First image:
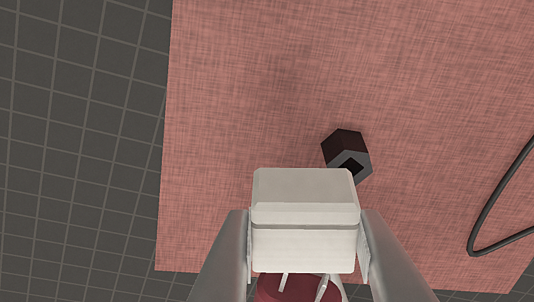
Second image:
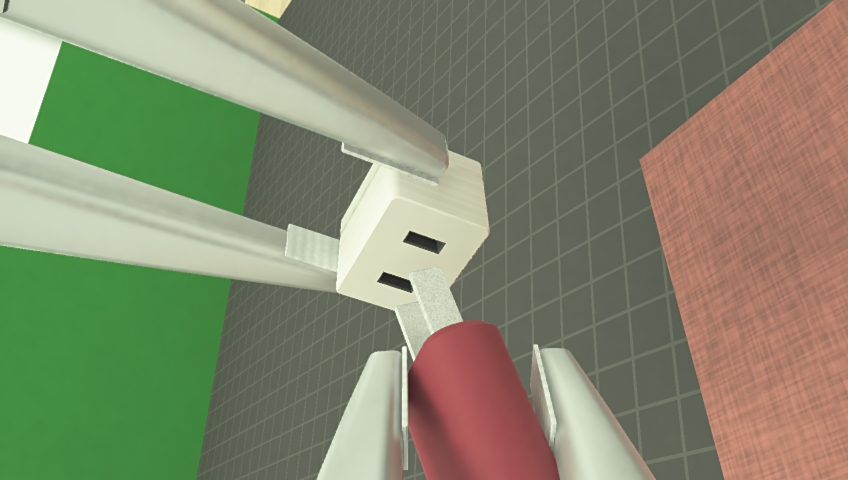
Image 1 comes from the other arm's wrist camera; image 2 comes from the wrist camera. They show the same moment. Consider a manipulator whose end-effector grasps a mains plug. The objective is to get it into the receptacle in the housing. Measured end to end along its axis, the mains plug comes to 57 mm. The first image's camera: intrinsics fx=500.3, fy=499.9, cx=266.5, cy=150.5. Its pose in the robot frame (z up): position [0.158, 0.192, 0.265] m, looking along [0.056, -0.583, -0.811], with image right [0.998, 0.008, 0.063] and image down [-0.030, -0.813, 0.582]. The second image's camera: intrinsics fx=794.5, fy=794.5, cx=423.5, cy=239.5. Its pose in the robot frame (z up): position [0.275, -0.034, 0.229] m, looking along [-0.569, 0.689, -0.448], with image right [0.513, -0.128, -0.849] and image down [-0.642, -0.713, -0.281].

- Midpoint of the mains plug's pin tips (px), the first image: [307, 271]
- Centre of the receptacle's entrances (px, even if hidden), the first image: [301, 249]
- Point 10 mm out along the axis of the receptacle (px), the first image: [300, 273]
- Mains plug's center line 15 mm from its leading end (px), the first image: [300, 289]
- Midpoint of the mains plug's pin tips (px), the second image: [416, 287]
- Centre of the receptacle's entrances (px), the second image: [410, 263]
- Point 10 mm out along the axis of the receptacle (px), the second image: [411, 298]
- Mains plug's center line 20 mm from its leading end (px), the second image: [451, 378]
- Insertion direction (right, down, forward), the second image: [-0.03, -0.67, 0.74]
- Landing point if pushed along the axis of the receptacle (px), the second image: [415, 256]
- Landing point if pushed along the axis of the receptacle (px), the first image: [308, 249]
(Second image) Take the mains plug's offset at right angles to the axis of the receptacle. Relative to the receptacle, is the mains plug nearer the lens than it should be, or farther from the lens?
Nearer
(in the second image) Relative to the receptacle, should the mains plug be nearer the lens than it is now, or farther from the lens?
Farther
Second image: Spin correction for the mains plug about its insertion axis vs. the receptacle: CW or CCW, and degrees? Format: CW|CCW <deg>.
CW 15
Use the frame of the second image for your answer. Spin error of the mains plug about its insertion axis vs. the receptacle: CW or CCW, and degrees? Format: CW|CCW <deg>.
CCW 15
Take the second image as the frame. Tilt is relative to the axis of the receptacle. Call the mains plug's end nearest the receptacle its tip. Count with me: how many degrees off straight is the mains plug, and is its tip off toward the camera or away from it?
17 degrees, toward the camera.
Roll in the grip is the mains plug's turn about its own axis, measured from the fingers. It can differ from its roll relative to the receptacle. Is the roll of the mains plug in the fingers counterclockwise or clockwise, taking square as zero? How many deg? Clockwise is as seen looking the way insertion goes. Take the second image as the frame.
14° clockwise
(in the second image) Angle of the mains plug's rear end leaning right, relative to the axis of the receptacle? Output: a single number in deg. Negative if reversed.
18
